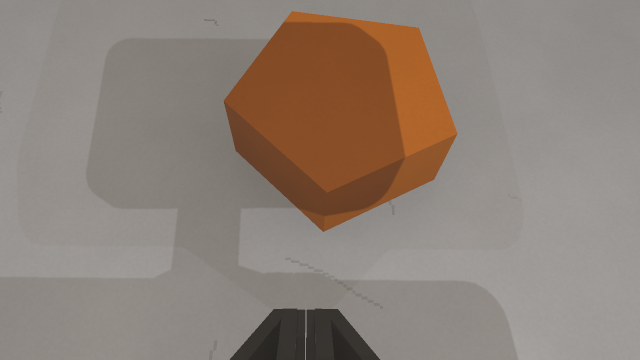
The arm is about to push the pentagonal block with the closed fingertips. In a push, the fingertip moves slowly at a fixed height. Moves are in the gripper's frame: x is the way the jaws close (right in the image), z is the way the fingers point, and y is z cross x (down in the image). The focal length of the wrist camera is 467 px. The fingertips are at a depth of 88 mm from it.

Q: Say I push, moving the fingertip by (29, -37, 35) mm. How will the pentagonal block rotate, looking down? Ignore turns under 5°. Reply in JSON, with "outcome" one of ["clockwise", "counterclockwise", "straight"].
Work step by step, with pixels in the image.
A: The push goes from (305, 341) to (427, 122).
In the image, it goes mostly up.
The center of mass is at (340, 114). Projected to the push's height, it's at (341, 106).
The push's line passes right of the center of mass.
Pushing up, right of the center of mass, turns it counterclockwise.
Answer: {"outcome": "counterclockwise"}
